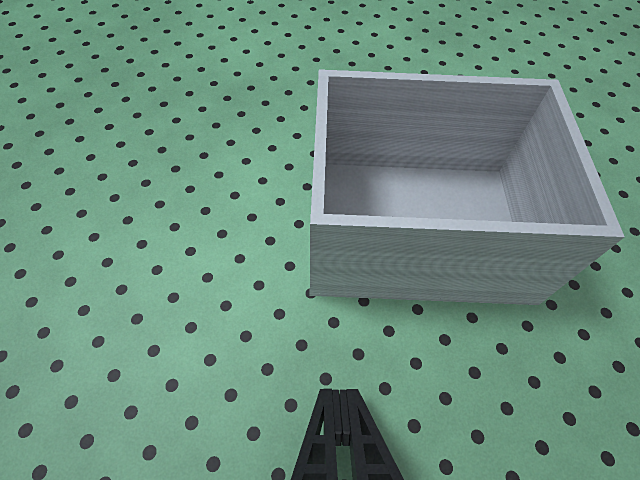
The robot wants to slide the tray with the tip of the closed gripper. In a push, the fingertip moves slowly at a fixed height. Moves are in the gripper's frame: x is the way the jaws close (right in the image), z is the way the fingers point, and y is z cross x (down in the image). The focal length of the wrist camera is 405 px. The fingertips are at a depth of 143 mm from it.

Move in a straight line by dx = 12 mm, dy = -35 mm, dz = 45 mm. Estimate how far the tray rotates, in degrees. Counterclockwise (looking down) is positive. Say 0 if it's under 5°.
-8

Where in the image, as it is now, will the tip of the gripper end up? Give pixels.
(364, 255)

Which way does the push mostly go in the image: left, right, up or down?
up

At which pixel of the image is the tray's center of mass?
(428, 197)

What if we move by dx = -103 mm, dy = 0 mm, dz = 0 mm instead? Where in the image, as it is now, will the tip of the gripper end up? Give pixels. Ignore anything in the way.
(42, 393)
